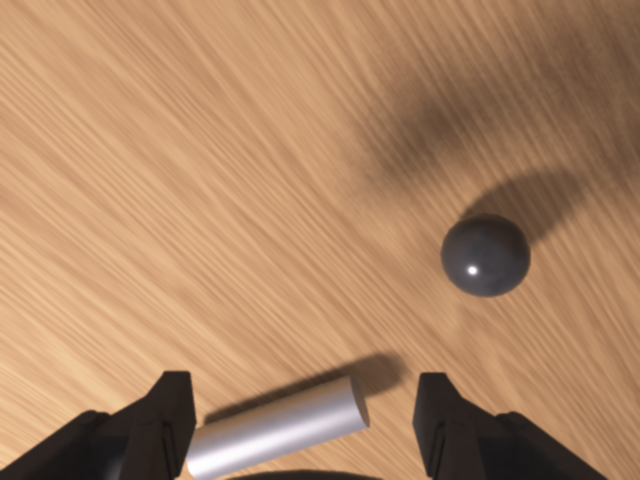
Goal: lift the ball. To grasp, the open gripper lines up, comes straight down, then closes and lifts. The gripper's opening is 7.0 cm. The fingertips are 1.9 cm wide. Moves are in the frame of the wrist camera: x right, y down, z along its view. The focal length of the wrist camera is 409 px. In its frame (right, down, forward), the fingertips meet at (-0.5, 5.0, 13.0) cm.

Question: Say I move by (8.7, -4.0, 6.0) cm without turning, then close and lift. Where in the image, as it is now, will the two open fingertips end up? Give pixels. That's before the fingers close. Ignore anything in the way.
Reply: (422, 260) and (571, 262)

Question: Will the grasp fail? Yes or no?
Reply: No

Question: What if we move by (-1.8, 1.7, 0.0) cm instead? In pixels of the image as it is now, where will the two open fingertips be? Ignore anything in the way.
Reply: (136, 452) and (357, 452)

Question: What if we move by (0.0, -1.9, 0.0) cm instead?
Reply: (194, 336) and (415, 338)
